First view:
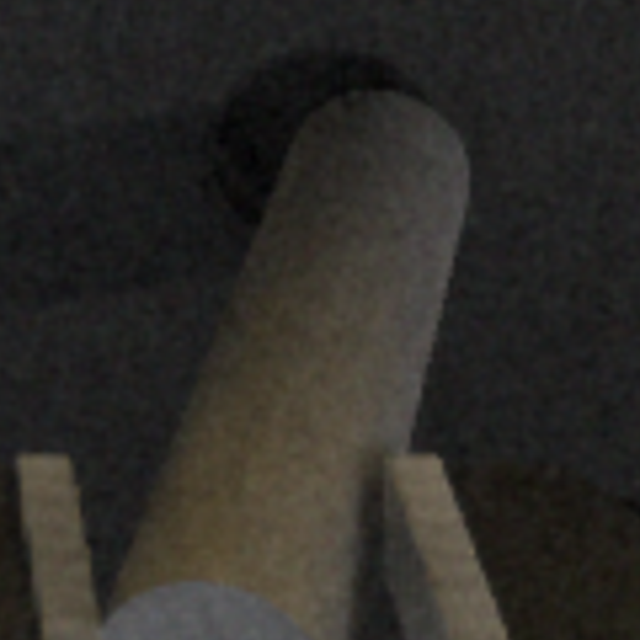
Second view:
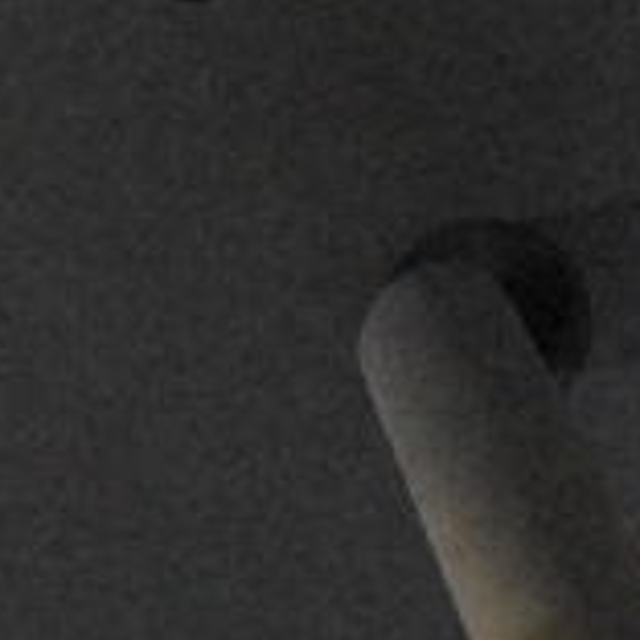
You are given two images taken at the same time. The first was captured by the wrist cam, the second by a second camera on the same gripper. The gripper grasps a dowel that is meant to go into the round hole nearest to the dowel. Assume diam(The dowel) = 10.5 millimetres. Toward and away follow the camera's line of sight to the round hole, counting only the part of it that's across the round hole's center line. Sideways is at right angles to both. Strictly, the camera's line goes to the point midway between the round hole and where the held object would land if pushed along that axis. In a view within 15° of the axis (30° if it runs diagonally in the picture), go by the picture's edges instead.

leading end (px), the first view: (378, 176)
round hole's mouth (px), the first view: (320, 159)
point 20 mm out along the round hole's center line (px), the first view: (378, 310)
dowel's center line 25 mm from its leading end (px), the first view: (328, 331)
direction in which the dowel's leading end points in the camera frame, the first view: [0.27, -0.19, 0.94]
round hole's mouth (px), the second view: (485, 324)
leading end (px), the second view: (438, 340)
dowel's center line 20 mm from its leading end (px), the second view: (505, 481)
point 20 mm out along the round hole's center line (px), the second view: (465, 445)
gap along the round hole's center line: 2.5 mm
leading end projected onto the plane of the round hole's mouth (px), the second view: (441, 326)
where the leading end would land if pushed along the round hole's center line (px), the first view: (371, 159)

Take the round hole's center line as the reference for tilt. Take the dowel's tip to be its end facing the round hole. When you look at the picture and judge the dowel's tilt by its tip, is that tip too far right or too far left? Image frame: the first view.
The tip is too far right.

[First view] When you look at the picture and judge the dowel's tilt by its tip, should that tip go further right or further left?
The tip should go further left.

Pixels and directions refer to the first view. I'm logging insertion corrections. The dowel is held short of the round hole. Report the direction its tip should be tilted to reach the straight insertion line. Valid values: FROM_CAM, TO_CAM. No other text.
TO_CAM

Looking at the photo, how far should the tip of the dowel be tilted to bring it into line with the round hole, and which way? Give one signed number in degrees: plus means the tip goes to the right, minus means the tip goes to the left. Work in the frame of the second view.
16.2°
